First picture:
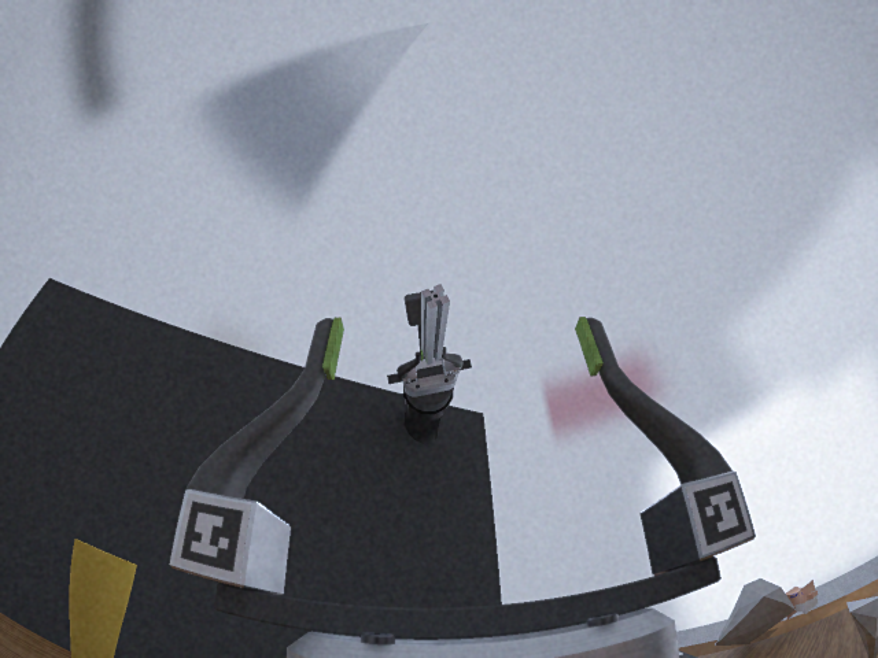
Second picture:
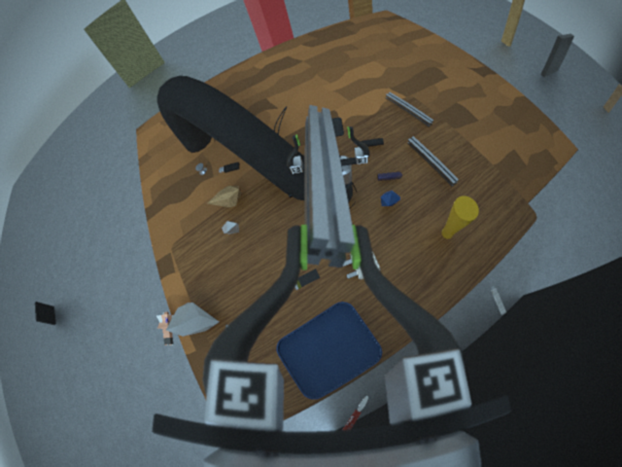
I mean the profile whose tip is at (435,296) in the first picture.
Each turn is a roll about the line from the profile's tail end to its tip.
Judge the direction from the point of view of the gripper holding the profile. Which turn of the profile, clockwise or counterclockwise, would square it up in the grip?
Counterclockwise
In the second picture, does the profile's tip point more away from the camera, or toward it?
Away
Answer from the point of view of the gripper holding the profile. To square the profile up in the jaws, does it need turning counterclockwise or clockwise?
Counterclockwise
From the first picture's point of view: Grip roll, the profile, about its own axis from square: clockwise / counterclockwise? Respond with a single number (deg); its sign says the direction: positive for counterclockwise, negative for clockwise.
12
